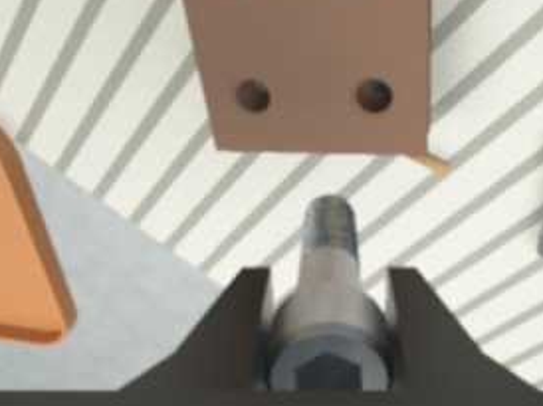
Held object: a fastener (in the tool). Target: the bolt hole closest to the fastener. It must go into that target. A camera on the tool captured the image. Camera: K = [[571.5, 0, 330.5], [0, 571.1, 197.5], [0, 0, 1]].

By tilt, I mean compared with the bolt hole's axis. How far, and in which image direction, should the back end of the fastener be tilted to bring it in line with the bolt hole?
7° to the left
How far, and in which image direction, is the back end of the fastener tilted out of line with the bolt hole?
7° to the right
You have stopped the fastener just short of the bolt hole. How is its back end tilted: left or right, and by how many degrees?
Right, 7°
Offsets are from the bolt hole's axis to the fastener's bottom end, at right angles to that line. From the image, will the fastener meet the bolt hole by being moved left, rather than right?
No
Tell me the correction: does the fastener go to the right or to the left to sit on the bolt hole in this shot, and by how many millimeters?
To the right, 1.6 millimeters
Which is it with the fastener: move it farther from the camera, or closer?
Move it farther from the camera, 5.2 mm.
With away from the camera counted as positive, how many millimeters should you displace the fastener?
5.2 mm
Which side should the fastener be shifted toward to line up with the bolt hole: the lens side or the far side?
the far side
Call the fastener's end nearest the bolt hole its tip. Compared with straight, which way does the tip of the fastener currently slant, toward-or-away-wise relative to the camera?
Away from the camera
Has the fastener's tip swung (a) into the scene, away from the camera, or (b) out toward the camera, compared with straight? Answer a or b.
a
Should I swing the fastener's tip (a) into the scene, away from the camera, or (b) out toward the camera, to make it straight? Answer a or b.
b
